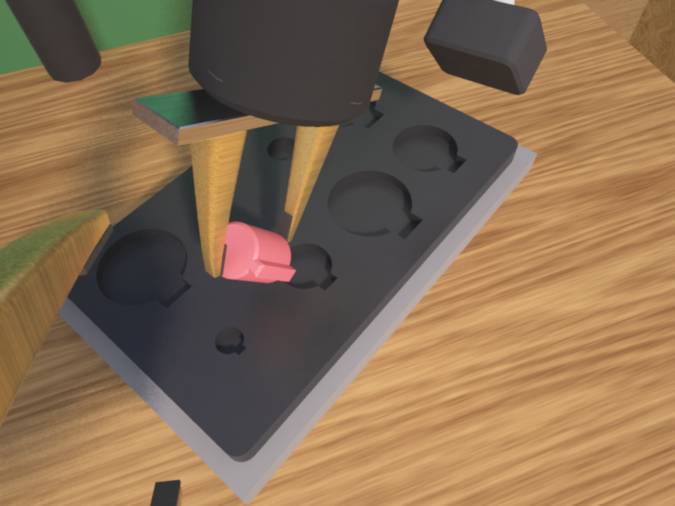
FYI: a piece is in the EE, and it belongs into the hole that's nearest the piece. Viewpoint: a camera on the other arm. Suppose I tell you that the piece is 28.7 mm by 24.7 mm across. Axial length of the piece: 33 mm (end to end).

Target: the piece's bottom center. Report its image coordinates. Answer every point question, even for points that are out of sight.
(269, 257)

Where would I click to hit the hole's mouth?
(305, 265)

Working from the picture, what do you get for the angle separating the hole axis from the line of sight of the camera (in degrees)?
32°

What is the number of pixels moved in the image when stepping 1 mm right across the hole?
1.9

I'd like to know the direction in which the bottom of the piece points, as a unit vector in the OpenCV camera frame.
[0.36, 0.11, 0.93]

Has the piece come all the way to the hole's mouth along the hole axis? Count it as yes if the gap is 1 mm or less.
No

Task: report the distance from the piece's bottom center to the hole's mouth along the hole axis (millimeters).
20.0 mm

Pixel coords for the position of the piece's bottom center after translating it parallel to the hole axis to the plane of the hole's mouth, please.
(274, 278)

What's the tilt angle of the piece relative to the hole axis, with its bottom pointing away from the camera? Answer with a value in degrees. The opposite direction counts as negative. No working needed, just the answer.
+22

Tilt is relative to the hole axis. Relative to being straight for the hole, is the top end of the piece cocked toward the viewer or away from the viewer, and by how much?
Toward the viewer, 22°

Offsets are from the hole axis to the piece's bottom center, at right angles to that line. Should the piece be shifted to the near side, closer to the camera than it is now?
No

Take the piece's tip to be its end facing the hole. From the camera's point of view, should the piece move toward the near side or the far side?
Toward the far side.

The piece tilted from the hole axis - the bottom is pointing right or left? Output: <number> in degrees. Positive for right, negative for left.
+25
